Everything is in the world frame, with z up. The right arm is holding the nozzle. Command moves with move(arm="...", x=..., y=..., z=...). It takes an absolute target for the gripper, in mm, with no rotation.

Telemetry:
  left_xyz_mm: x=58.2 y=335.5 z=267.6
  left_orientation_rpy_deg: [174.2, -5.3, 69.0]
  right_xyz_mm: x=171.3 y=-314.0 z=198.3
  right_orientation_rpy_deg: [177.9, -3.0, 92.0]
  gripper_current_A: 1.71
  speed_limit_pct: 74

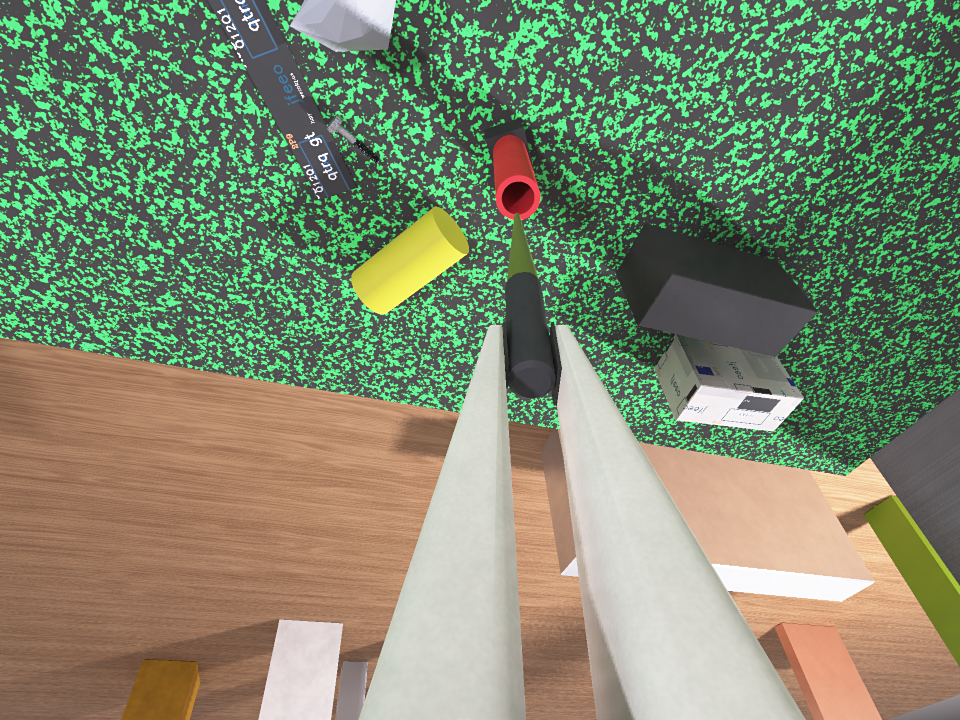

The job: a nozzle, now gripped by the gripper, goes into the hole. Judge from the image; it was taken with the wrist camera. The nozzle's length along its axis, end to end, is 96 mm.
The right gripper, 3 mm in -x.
move(arm="right", x=168.3, y=-314.0, z=198.3)
